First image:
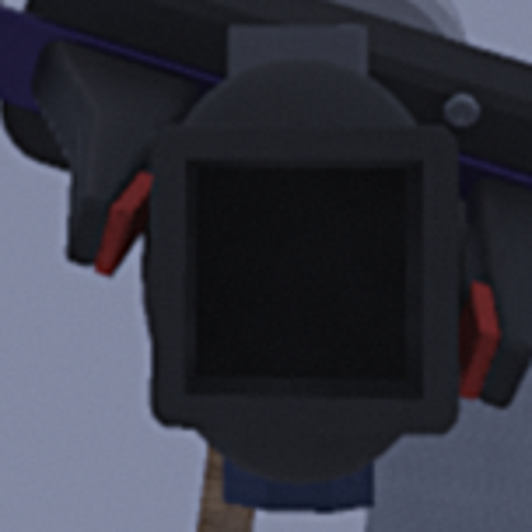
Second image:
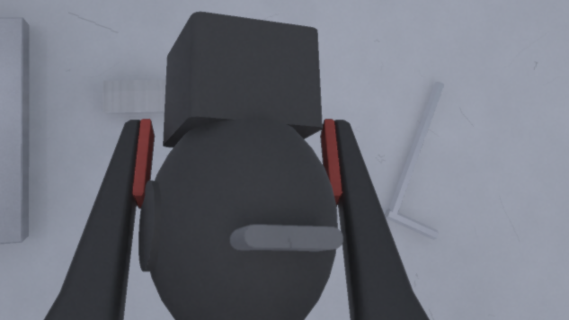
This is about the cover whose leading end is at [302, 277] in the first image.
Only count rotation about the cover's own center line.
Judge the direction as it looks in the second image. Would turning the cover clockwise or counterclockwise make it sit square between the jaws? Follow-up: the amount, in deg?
18° counterclockwise
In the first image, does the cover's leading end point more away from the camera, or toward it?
toward
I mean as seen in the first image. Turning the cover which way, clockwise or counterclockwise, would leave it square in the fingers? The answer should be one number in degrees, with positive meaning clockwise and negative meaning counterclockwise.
18
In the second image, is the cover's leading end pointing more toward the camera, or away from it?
away
